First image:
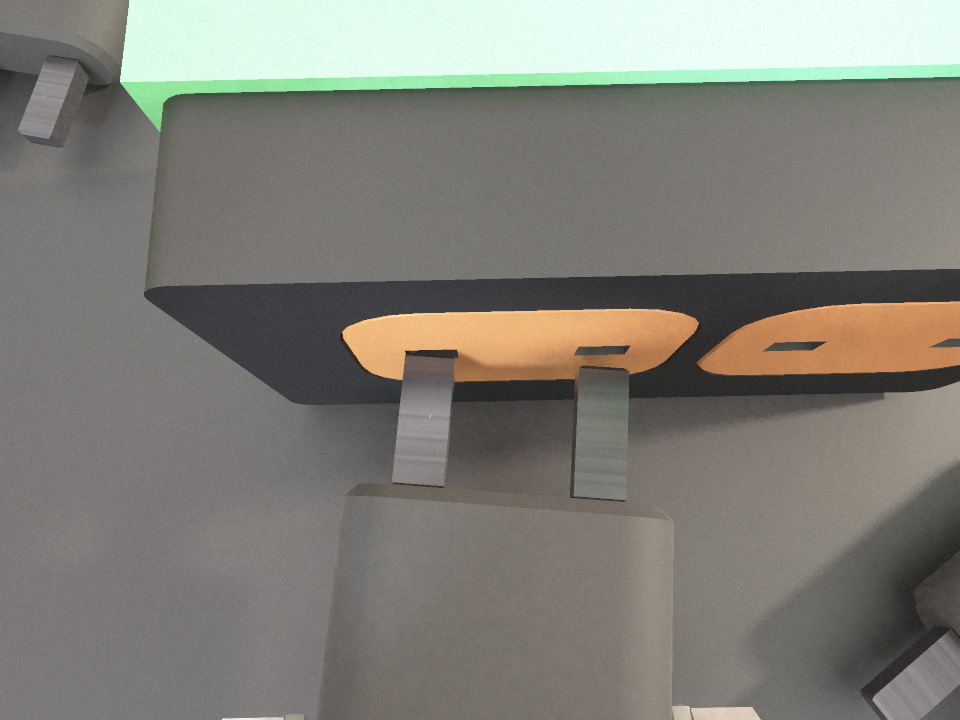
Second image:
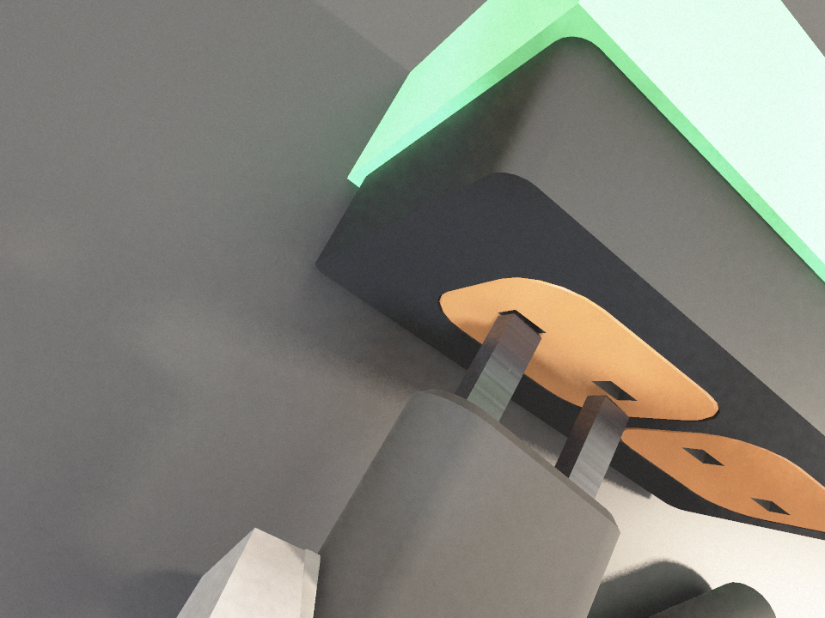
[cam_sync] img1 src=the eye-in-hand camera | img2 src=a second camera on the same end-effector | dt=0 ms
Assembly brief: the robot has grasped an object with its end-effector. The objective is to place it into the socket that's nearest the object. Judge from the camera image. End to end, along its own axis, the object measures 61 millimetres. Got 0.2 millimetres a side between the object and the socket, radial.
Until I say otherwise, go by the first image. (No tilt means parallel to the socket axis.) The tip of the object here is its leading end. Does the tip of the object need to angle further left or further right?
Further left
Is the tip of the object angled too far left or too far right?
Too far right
